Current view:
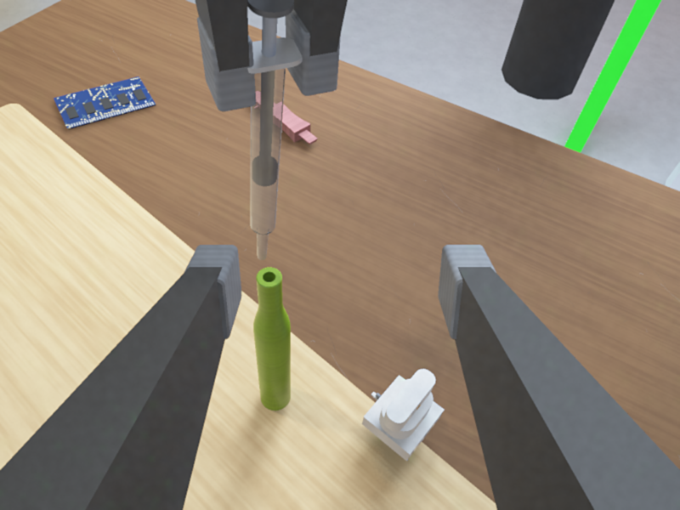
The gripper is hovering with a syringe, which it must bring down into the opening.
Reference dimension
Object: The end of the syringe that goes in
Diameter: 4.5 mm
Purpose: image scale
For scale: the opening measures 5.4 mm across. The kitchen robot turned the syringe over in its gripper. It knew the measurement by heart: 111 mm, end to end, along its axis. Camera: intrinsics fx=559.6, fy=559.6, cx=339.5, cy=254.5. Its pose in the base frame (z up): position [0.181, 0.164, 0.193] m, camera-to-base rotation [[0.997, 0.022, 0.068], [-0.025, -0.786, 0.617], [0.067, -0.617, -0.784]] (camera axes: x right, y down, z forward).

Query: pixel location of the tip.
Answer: [261, 256]
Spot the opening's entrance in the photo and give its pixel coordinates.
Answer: [269, 276]
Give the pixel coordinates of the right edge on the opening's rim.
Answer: [275, 276]
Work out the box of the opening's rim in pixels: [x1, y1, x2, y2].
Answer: [262, 271, 275, 282]
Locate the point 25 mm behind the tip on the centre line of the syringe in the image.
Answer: [263, 218]
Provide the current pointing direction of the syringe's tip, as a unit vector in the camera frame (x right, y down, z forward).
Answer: [-0.13, 0.54, 0.83]
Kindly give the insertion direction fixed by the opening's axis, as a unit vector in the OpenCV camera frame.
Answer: [-0.07, 0.62, 0.78]
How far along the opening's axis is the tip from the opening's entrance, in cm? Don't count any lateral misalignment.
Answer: 1.1 cm
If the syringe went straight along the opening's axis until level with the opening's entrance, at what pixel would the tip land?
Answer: [263, 273]
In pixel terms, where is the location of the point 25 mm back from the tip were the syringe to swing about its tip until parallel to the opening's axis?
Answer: [259, 213]
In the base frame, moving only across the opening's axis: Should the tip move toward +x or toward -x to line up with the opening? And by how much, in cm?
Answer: 0.3 cm +x
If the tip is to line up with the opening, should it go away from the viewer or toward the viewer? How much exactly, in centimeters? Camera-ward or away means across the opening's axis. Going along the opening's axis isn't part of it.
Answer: 0.2 cm toward
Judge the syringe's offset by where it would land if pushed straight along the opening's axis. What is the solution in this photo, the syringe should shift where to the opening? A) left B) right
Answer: B
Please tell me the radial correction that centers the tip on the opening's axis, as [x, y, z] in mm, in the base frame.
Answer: [2.6, -1.9, 0.0]
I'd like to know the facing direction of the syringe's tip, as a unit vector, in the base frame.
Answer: [-0.07, 0.09, -0.99]
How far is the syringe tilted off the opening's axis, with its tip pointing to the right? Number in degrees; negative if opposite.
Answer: -3
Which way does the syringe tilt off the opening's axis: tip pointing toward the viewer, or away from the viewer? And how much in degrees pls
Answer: 5° away
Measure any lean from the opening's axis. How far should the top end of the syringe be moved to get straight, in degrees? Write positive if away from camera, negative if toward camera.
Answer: +5°
